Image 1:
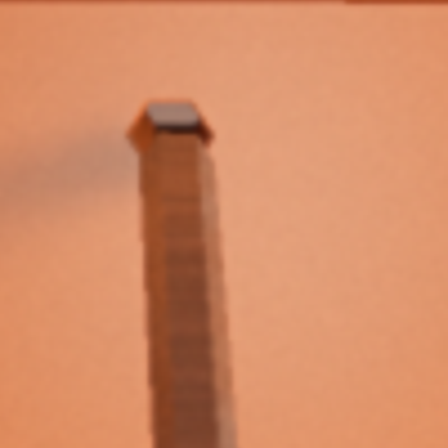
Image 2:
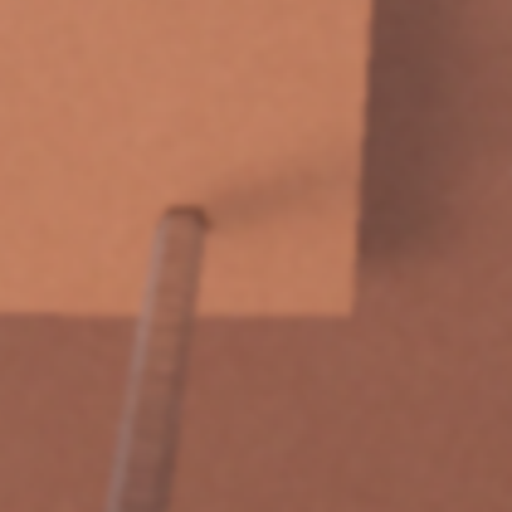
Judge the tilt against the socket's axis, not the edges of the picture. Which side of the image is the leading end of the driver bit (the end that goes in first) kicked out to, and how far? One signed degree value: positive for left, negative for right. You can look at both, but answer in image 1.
4°
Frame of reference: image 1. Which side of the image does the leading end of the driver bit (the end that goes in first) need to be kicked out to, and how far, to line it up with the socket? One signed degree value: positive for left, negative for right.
-4°
